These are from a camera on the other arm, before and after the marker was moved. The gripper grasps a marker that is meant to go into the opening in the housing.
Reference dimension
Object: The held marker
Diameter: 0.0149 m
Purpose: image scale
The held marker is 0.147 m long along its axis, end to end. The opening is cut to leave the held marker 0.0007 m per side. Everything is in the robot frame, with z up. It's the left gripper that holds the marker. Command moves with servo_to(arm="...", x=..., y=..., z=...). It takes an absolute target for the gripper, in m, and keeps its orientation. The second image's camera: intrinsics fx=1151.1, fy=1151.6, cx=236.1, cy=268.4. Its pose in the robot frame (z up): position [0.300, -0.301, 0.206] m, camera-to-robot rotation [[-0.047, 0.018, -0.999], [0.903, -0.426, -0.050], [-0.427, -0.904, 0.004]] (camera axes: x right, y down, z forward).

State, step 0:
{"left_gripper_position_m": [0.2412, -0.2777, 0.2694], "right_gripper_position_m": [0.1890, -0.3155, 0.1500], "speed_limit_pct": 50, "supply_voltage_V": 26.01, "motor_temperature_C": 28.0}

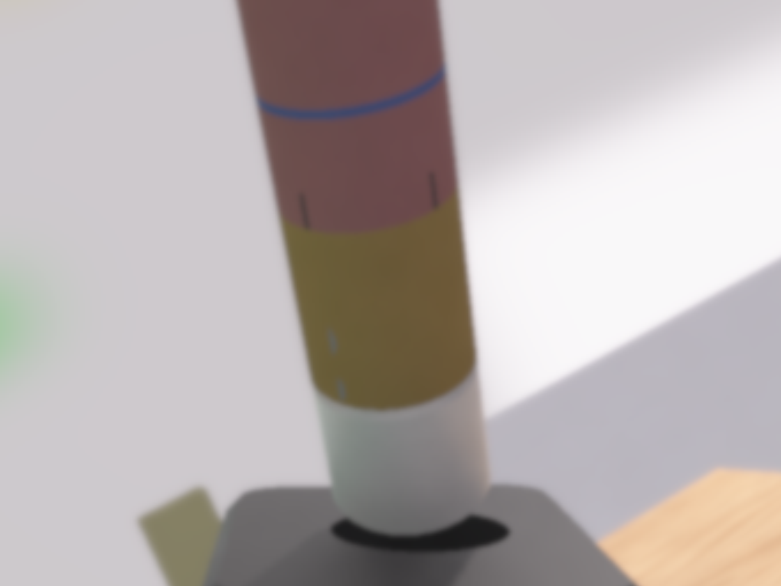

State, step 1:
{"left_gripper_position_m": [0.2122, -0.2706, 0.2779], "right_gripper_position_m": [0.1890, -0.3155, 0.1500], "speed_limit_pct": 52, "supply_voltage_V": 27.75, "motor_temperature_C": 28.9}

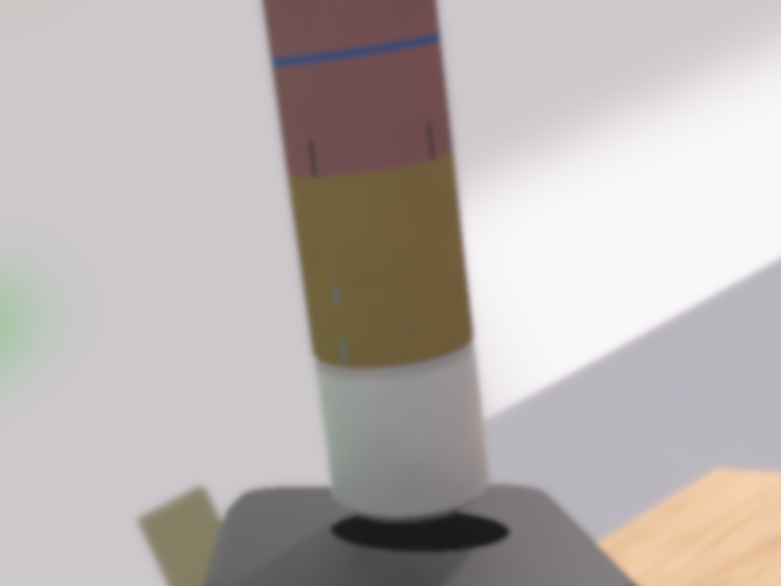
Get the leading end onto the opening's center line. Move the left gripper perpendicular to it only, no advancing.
servo_to(arm="left", x=0.2152, y=-0.2703, z=0.2778)

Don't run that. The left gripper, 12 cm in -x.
servo_to(arm="left", x=0.0922, y=-0.2706, z=0.2779)

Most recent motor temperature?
28.9 C
